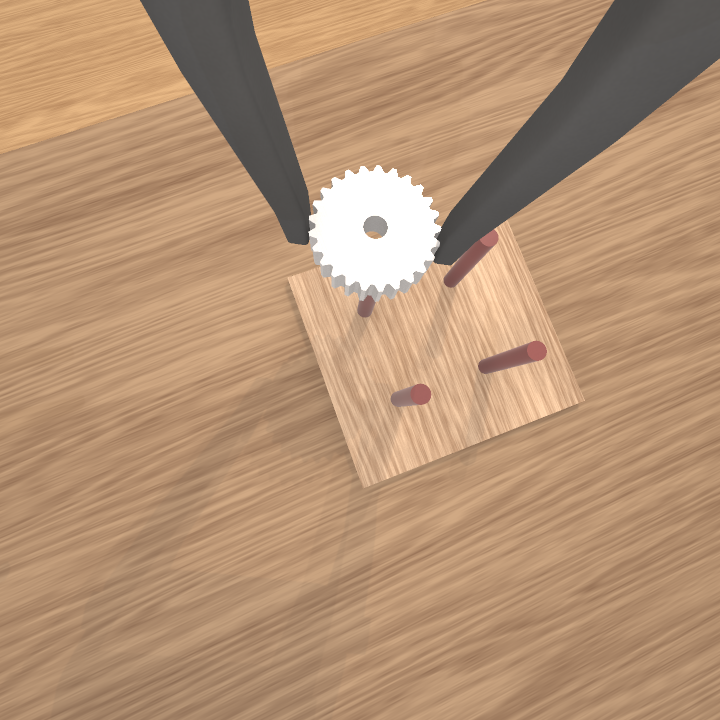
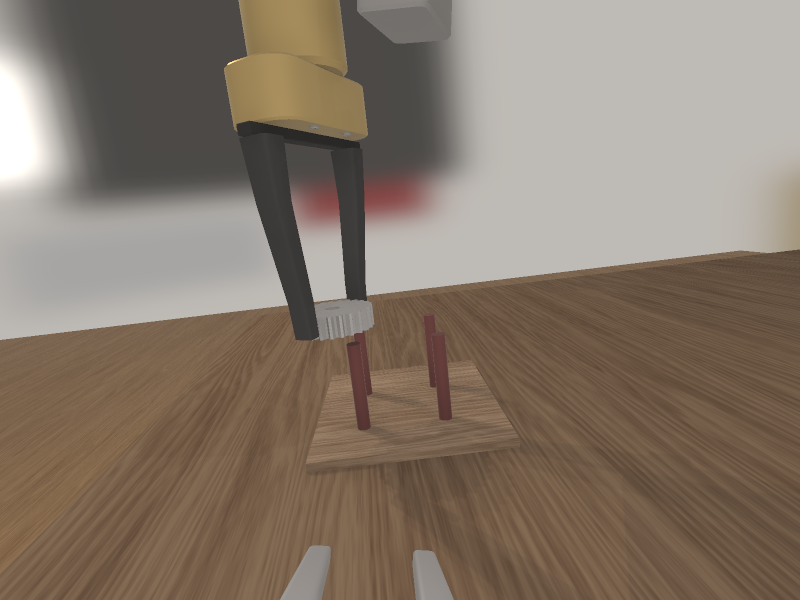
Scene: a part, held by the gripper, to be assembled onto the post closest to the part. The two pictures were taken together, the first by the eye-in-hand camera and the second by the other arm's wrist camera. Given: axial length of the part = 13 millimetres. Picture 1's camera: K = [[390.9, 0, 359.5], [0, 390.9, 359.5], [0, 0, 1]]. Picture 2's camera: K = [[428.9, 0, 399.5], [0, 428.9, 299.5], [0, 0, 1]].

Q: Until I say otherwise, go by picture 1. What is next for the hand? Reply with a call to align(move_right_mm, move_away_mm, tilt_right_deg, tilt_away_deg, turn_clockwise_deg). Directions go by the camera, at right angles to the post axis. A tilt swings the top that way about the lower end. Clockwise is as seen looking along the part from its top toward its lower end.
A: align(4.7, -9.3, 0, 0, 0)
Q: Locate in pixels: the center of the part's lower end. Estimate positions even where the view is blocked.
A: (372, 242)
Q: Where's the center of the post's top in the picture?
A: (375, 275)
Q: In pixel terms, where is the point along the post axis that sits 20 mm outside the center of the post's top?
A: (380, 257)
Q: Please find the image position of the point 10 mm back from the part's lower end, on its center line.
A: (374, 231)
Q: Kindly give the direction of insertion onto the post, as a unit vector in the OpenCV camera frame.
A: [-0.06, 0.13, 0.99]
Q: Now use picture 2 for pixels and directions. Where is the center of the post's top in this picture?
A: (353, 343)
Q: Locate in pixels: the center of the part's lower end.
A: (335, 328)
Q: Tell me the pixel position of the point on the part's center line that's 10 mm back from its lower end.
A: (333, 313)
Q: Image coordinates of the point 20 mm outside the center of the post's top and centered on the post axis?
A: (349, 314)
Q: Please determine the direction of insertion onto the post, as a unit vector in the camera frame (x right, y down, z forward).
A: [0.10, 0.97, 0.20]
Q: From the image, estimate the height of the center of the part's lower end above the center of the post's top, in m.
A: 0.011 m
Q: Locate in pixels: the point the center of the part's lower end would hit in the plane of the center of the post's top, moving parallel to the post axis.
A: (337, 344)
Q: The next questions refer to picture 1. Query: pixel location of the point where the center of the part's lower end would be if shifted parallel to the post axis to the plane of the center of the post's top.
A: (369, 253)
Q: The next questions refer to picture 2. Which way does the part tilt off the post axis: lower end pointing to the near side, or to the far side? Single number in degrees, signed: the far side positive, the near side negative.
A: 0
